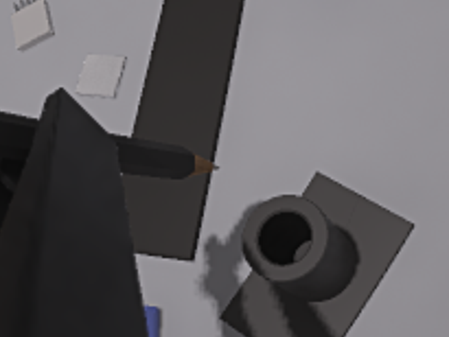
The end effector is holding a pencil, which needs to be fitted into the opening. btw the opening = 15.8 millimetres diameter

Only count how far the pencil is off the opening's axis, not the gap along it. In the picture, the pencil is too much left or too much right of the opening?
Too much left
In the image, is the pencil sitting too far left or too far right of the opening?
Left
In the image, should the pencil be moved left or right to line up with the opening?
Right
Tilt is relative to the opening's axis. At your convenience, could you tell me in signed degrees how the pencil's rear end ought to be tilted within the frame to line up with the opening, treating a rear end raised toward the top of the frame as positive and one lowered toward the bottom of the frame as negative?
+13°
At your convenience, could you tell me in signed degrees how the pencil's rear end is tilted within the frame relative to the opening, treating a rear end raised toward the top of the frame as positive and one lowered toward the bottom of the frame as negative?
-13°
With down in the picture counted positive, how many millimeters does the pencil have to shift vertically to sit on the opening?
24 mm
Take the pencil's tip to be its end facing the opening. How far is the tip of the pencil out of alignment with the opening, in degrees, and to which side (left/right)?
9 degrees, right
